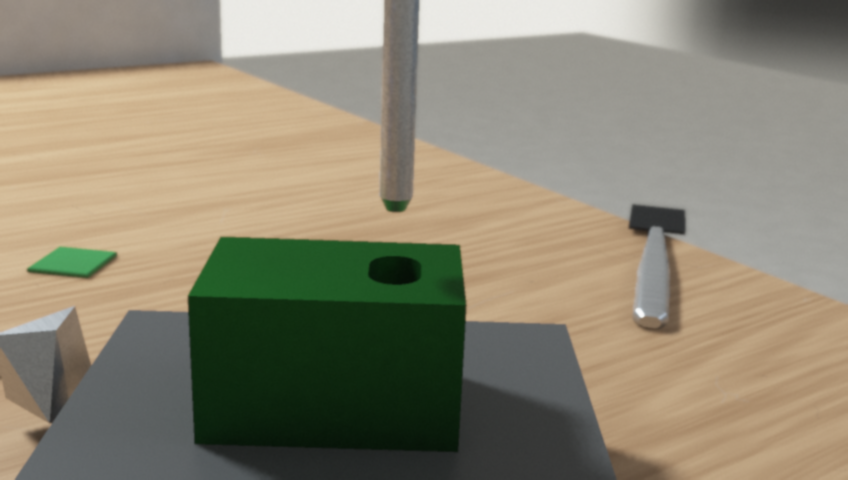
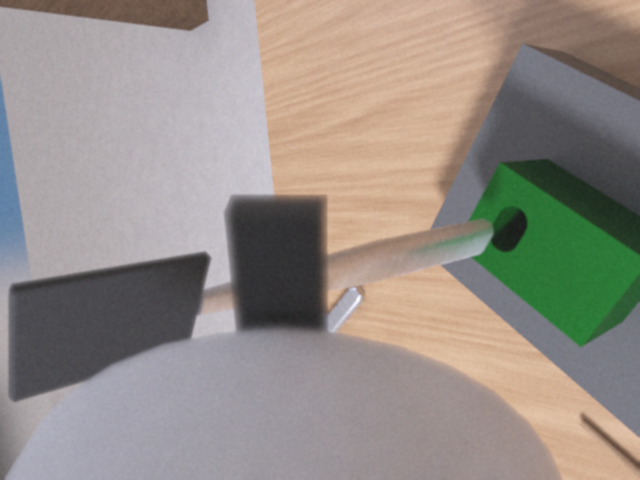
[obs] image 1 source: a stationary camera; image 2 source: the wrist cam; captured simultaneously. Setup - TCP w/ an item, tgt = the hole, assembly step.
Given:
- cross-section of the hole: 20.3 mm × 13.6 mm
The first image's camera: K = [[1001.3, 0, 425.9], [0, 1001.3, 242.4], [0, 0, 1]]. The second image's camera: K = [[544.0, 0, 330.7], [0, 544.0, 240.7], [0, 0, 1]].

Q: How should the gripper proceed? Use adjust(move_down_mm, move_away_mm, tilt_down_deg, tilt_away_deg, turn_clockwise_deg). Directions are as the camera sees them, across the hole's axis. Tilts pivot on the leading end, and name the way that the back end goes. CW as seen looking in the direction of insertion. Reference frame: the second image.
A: adjust(-0.3, 0.0, 0, 0, 0)
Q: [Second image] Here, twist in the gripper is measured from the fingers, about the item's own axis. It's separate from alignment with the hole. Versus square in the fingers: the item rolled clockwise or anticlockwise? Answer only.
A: clockwise
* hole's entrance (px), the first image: x=395, y=269
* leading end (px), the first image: x=396, y=206
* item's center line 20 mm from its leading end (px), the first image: x=398, y=129
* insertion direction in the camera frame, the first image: [-0.04, 0.94, 0.34]
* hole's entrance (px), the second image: x=508, y=229
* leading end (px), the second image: x=485, y=235
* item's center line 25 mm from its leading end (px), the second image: x=446, y=244
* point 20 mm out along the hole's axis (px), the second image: x=480, y=235
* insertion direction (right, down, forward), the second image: [0.74, -0.14, 0.66]
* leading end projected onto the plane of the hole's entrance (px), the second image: x=508, y=230
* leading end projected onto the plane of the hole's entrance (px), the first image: x=394, y=269
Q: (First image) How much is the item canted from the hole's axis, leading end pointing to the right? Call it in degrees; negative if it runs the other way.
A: 0
